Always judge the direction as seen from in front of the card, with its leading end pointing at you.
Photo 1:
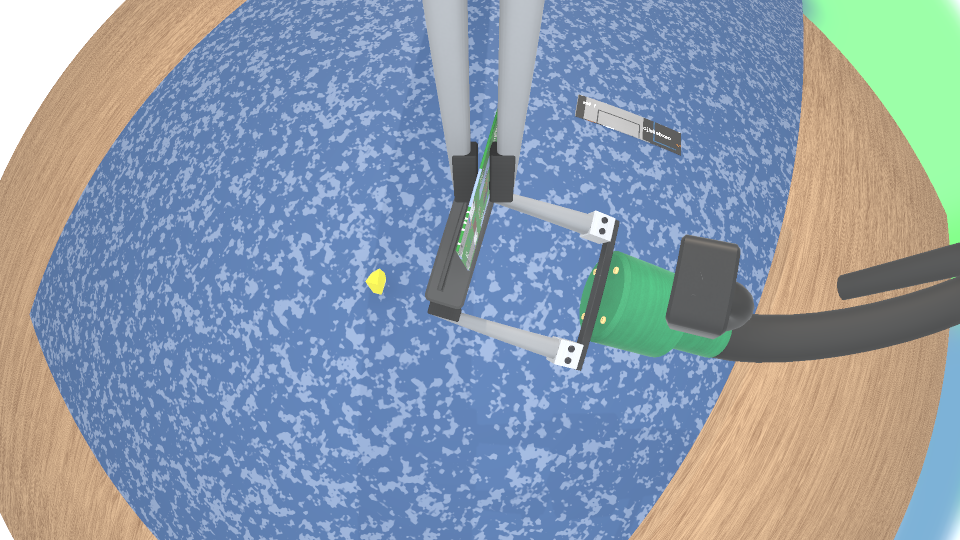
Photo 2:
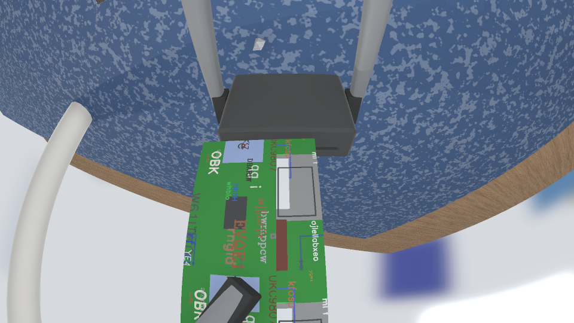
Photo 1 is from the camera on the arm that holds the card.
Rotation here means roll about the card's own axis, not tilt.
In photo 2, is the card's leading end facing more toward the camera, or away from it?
away
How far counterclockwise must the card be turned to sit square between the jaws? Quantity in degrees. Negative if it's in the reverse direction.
-15
